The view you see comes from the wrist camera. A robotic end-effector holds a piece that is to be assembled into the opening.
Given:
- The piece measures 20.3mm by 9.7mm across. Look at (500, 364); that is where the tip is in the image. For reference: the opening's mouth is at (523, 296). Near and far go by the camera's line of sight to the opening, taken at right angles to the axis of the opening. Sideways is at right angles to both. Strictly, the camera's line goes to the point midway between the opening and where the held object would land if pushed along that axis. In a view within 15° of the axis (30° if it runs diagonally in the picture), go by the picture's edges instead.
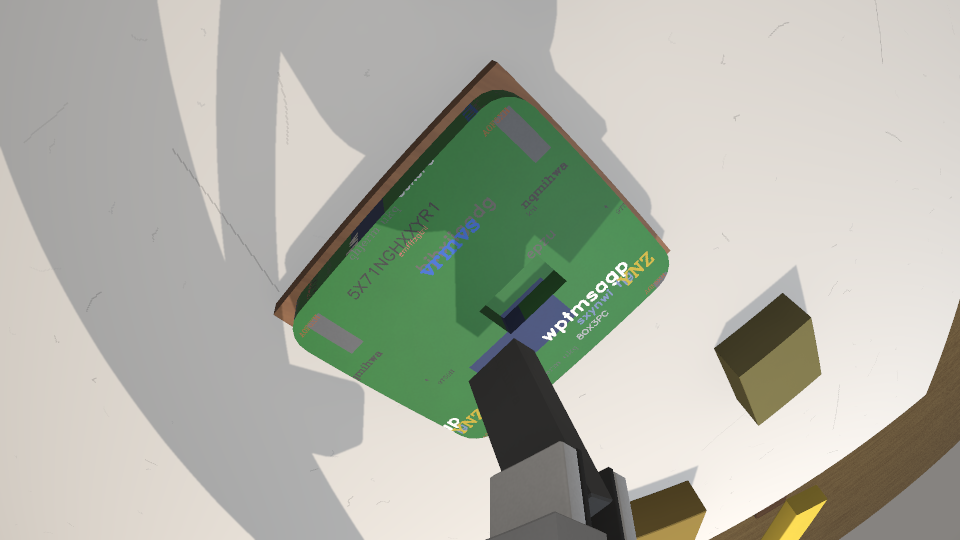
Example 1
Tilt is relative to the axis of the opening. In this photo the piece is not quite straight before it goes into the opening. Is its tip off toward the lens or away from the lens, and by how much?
Toward the lens, 4°

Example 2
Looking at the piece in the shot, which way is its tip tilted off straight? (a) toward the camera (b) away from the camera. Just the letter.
a

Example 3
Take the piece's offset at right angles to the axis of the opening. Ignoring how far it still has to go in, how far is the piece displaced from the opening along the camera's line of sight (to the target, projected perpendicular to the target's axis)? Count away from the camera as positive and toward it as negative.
+9.2 mm

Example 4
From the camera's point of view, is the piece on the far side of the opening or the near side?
The far side

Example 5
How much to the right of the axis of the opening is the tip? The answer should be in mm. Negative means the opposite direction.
-15.6

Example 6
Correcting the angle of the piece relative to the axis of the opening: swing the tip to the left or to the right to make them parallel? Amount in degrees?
1 deg right

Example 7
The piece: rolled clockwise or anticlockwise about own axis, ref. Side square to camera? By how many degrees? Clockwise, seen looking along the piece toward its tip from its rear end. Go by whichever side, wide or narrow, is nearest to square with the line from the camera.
27 deg anticlockwise
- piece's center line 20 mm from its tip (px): (521, 410)
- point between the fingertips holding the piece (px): (559, 476)
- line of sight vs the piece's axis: 46 deg
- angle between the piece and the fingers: 16 deg
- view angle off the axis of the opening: 36 deg
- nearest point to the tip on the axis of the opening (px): (537, 323)
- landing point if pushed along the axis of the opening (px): (489, 336)
